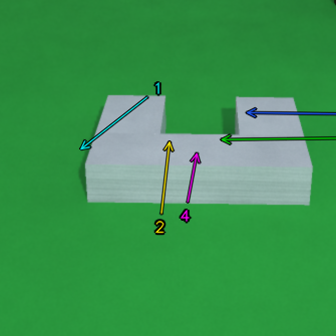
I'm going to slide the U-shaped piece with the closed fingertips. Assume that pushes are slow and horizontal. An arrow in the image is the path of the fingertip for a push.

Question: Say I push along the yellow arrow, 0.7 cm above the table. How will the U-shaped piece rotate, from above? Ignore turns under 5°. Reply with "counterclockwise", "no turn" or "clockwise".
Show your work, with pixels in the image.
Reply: The push goes from (161, 213) to (169, 142).
In the image, it goes mostly up.
The center of mass is at (199, 149).
The push's line passes left of the center of mass.
Pushing up, left of the center of mass, turns it clockwise.
Answer: clockwise
